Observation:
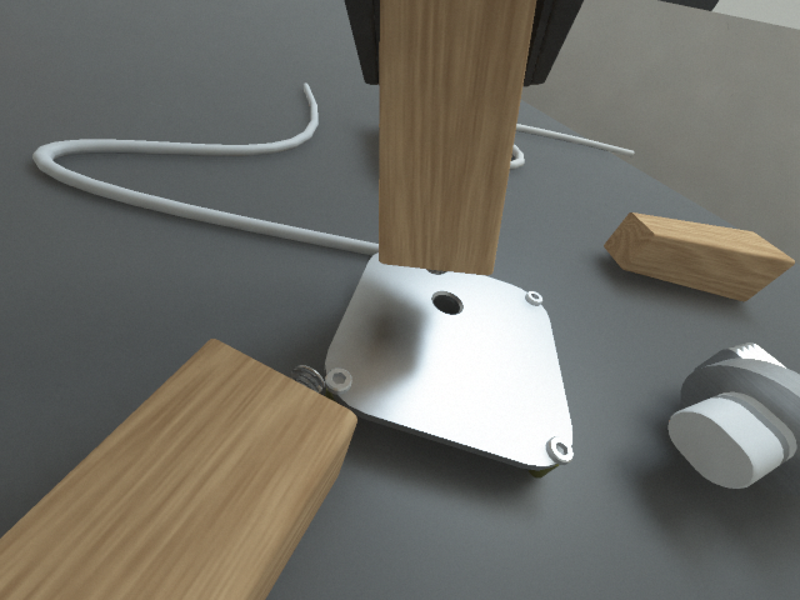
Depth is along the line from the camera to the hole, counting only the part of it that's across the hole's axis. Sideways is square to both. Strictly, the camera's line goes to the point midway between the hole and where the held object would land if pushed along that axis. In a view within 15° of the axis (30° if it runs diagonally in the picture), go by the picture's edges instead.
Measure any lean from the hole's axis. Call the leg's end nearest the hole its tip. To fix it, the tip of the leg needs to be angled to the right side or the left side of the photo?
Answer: It needs to be angled to the left side.
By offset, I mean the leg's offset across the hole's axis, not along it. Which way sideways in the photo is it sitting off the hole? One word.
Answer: left
